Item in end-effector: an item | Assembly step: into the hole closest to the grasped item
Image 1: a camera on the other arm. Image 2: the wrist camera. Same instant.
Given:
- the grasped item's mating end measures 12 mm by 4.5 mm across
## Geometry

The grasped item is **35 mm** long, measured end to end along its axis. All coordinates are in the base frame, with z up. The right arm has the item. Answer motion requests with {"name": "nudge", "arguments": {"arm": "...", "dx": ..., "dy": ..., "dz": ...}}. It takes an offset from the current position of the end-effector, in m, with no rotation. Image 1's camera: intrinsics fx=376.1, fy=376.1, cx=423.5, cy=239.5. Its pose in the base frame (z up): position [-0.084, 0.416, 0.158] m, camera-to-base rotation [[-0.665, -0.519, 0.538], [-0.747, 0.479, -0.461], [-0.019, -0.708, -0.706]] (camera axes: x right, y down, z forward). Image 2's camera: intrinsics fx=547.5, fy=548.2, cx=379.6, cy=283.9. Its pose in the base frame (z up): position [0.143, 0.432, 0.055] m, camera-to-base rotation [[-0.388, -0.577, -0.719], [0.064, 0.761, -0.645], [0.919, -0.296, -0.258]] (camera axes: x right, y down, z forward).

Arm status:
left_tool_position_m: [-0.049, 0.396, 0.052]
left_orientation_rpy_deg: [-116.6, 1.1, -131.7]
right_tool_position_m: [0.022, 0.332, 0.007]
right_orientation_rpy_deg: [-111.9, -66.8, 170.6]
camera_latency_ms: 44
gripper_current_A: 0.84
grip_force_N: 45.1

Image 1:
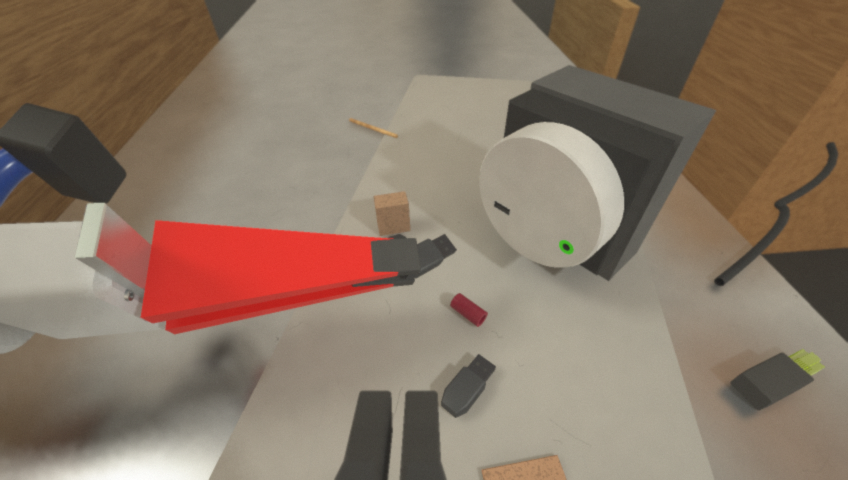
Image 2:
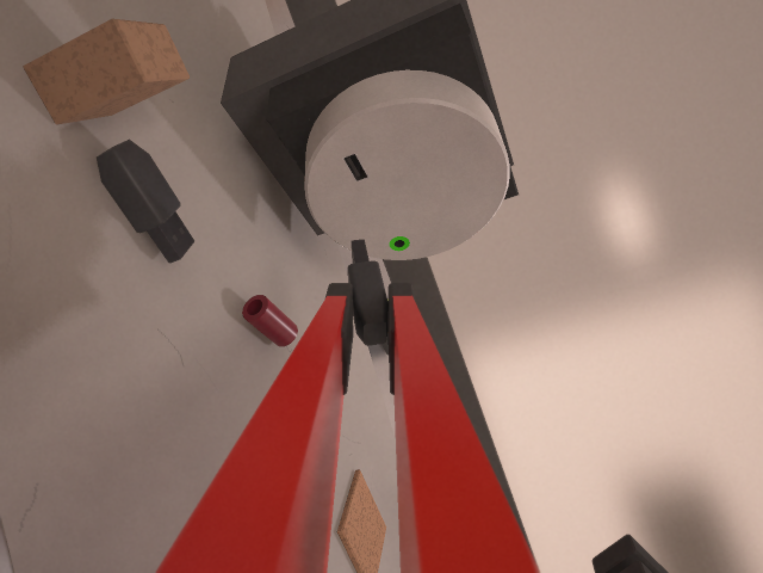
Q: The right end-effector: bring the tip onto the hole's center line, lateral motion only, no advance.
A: {"name": "nudge", "arguments": {"arm": "right", "dx": 0.000, "dy": 0.000, "dz": 0.001}}
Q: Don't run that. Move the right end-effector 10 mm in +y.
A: {"name": "nudge", "arguments": {"arm": "right", "dx": 0.000, "dy": 0.010, "dz": 0.000}}
